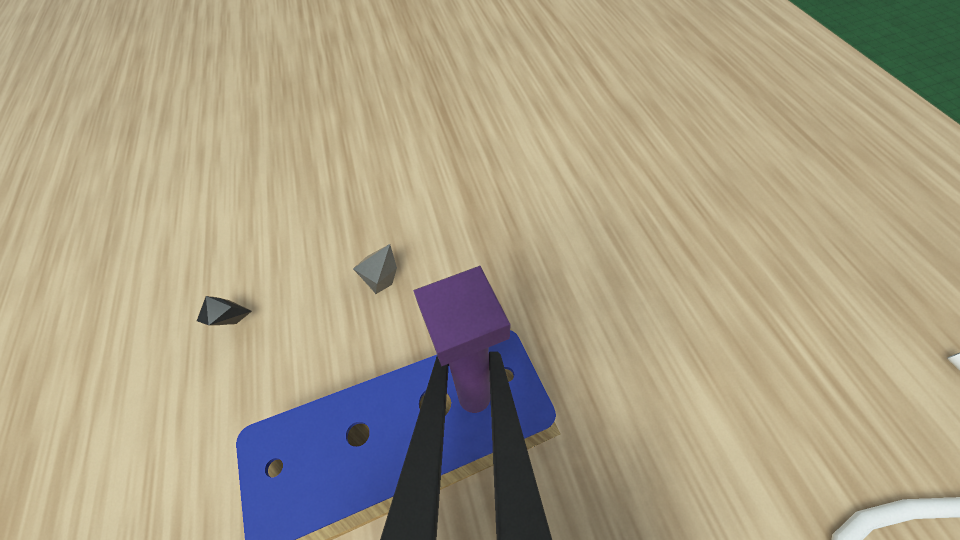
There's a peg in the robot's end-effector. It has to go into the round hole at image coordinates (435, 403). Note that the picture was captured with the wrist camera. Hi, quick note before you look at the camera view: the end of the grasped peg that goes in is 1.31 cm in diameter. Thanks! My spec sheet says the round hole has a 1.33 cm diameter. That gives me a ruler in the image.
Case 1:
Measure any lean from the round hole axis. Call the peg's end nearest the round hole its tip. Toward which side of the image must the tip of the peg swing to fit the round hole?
Left
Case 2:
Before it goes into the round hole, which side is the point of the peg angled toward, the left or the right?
It's angled toward the right.
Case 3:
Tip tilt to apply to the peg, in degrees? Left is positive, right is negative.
+3.6°
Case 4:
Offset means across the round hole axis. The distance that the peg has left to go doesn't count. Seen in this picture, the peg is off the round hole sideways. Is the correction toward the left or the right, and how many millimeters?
Toward the left, 16 mm
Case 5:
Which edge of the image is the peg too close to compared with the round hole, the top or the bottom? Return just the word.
top
